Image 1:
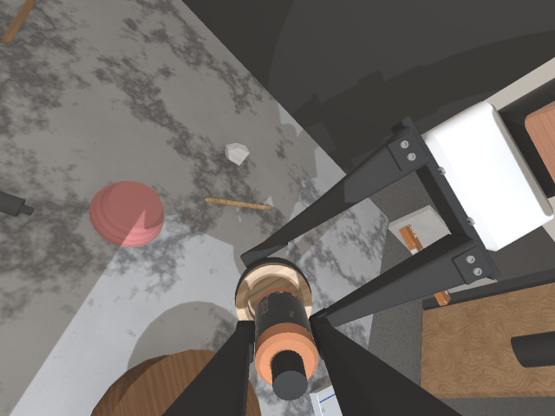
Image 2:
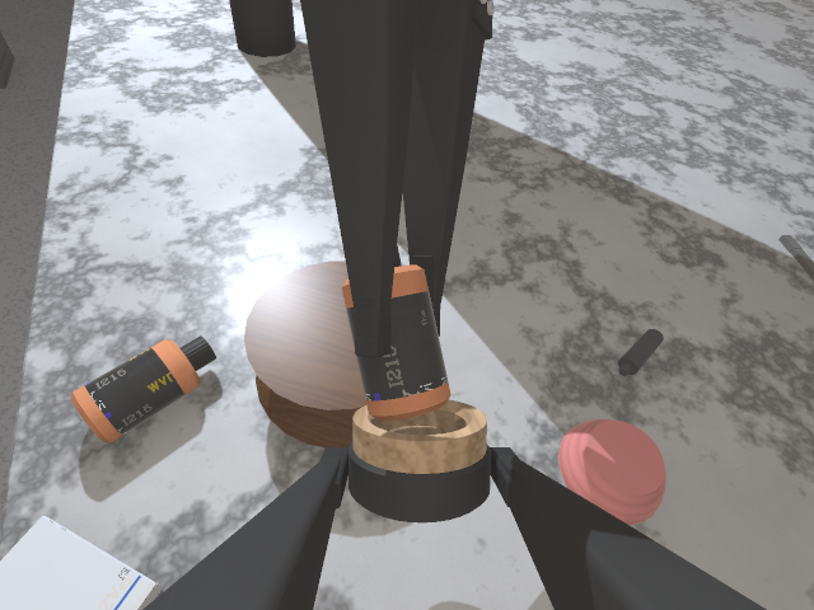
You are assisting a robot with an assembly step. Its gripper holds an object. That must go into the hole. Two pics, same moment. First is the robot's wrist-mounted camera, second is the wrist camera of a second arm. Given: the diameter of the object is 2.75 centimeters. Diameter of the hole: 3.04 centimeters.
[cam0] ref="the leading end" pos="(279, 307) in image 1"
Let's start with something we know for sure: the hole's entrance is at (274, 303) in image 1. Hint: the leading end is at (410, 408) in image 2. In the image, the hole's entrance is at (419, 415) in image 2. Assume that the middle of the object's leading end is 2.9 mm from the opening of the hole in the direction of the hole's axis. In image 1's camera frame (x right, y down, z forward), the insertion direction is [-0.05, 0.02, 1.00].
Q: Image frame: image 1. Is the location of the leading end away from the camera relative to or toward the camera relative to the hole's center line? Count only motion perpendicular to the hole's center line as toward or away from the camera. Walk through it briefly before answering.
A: Image 1: leading end at (279, 307), hole at (274, 303)
Image 2: leading end at (410, 408), hole at (419, 415)
Let g be the gap along the axis, d the offset away from image 1's camera, and s the offset to the right in image 1
s ≈ 2.7 mm
In image 1 it looks 2.8 mm out along the axis: 0.27 g + 0.96 d - 0.03 s = 2.8
In image 2 it looks 2.2 mm out along the axis: 0.95 g + 0.1 d - 0.3 s = 2.2
Solving: g = 2.9 mm, d = 2.2 mm
Answer: Away
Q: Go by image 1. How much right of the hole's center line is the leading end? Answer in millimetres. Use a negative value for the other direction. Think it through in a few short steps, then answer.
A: Leading end at (279, 307), hole at (274, 303)
Gap along the axis ≈ 2.9 mm
Pushed straight in, it lands at (279, 306)
Its miss has a component of 4.8 px right
Scale that way ≈ 1.75 px/mm
Offset = 4.8 / 1.75 = 2.7 mm
Answer: 2.7
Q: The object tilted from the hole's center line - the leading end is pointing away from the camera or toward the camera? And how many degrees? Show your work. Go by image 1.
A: Leading end at (279, 307)
50 mm back along its center line: (288, 372)
If it were straight, that would be at (285, 344)
The difference has a component of 29.0 px away from the camera
At about 2.47 px/mm, that's 29.0 / 2.47 = 11.7 mm
Its back end leans asin(11.7 / 50) = 14° that way, so its leading end points toward the camera
Answer: Toward, 14°
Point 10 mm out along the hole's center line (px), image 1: (274, 308)
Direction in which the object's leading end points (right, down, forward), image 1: [-0.07, -0.21, 0.97]
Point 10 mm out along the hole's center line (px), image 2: (420, 386)
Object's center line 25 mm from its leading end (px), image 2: (394, 333)
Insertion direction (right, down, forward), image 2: [-0.01, 1.00, 0.09]
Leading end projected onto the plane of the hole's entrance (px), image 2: (410, 417)
